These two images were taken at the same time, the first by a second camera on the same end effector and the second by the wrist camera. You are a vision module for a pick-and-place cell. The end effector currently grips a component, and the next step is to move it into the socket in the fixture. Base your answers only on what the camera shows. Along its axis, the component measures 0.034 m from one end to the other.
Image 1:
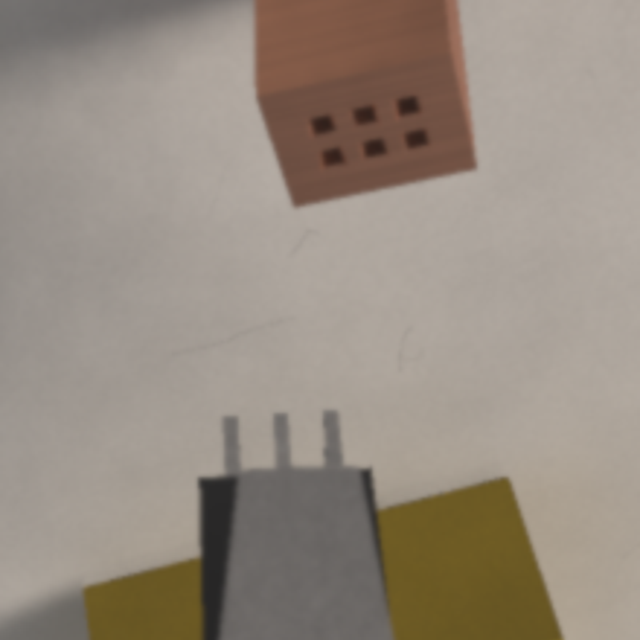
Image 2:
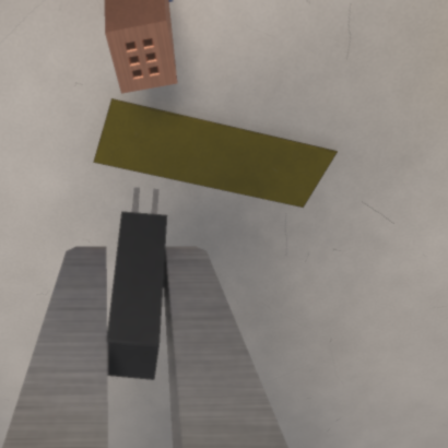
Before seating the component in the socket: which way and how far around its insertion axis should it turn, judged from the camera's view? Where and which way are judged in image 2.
counterclockwise 13°
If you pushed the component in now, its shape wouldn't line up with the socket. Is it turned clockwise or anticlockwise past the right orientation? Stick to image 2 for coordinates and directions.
It's turned clockwise past it.
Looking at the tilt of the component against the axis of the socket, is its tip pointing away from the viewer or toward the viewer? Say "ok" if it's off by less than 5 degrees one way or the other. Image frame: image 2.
ok
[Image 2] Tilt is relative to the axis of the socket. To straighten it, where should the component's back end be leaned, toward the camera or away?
It should be leaned away from the camera.
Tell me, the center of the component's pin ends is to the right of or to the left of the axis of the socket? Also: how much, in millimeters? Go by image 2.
Left, 1.0 mm
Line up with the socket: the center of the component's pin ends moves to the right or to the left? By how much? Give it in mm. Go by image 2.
Right, 1.0 mm
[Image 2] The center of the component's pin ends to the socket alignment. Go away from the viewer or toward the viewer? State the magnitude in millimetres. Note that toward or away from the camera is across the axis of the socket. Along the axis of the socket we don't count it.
Toward, 7.6 mm
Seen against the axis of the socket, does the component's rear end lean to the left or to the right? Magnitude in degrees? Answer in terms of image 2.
Left, 6 degrees
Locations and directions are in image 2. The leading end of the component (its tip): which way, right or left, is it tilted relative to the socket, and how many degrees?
Right, 6°
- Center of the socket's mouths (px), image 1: x=368, y=133
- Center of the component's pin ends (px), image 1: x=281, y=436
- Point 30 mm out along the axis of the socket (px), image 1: x=387, y=414
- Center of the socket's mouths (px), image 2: x=142, y=59
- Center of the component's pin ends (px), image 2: x=145, y=203
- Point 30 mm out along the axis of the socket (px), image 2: x=149, y=166
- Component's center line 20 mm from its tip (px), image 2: x=137, y=290
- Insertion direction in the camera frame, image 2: [-0.01, -0.82, 0.57]
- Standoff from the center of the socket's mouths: 32.0 mm
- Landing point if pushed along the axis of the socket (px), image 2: x=139, y=88
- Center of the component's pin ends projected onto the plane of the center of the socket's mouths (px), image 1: x=275, y=134
